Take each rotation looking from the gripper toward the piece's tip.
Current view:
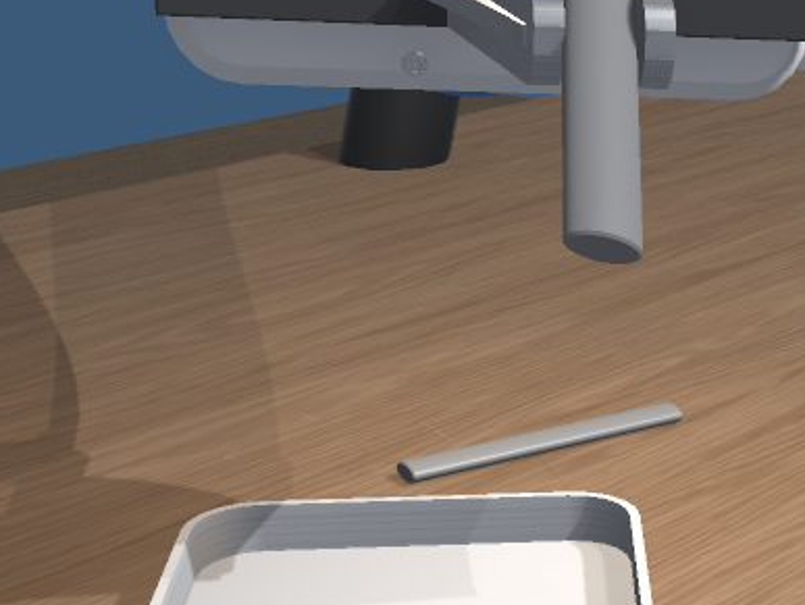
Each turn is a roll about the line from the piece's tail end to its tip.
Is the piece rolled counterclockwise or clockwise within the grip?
counterclockwise
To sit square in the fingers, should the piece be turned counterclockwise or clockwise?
clockwise
